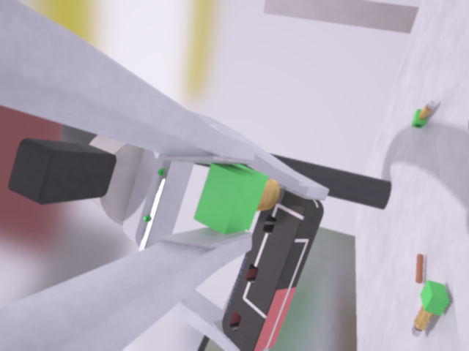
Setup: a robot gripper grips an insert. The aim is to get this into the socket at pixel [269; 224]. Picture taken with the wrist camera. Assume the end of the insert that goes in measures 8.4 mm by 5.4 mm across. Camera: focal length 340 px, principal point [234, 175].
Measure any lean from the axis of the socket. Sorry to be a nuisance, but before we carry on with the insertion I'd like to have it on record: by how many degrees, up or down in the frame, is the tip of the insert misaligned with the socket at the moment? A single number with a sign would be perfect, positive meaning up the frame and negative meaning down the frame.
+6°
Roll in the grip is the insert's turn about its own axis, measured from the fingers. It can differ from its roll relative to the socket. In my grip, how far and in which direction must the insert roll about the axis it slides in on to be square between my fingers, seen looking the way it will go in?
19° counterclockwise
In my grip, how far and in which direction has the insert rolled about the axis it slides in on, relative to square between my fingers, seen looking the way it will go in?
19° clockwise
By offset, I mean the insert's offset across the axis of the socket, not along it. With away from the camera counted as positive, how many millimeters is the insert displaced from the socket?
-4.7 mm
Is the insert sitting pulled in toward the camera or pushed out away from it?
Pulled in toward the camera, 4.7 mm.
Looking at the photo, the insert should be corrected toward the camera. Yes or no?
No
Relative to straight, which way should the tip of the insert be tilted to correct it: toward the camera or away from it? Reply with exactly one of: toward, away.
toward
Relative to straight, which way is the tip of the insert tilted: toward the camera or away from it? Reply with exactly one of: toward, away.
away
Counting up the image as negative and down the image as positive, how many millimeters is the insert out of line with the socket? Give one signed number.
-15.2 mm
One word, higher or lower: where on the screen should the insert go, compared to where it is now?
lower
